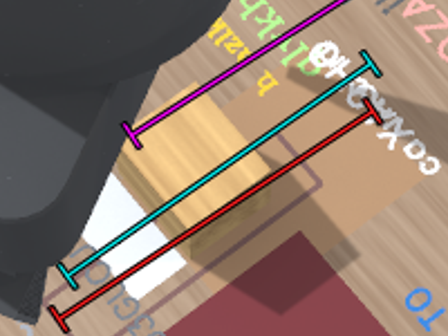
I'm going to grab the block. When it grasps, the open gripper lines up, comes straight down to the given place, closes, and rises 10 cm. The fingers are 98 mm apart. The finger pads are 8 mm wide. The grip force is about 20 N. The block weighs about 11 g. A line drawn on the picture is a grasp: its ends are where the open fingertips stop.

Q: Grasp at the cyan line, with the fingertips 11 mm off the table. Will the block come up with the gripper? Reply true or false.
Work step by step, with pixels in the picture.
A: Open fingertips: (67, 275) and (370, 63)
Way in: clear.
The fingers overlap it by 11 mm from their tips.
Width at the pads: 26 mm
Once gripped, the pads press on it head-on.
Weight: about 11 g
Center of mass: (193, 171), 4 mm horizontally from the middle of where it's gripped
The pads can hold that.
Answer: true
